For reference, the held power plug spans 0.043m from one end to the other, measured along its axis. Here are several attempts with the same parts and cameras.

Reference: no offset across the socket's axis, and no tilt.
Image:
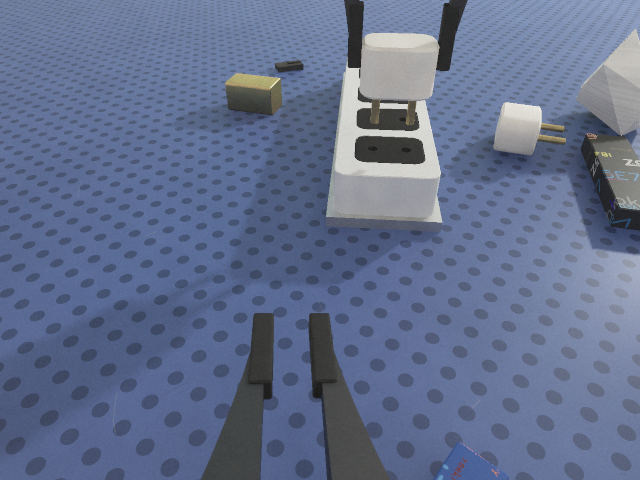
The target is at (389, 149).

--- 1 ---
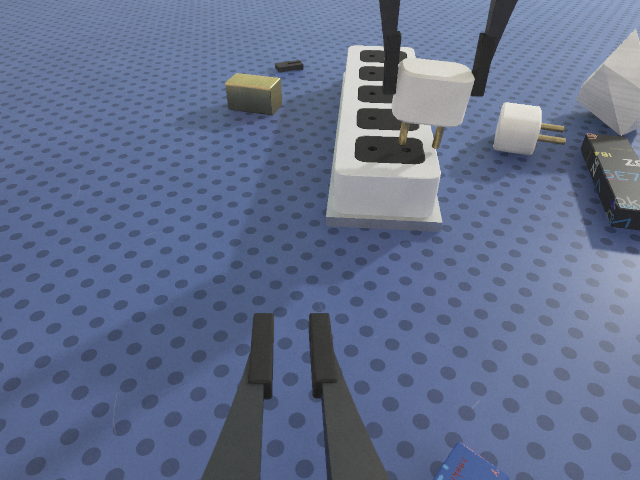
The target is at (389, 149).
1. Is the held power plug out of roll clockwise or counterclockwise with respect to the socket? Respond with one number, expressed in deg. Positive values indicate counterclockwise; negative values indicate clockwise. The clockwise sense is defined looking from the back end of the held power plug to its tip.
2

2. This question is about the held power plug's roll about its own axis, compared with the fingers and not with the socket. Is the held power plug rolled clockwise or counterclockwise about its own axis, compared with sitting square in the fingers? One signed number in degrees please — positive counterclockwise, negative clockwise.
0
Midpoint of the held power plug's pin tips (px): (418, 145)
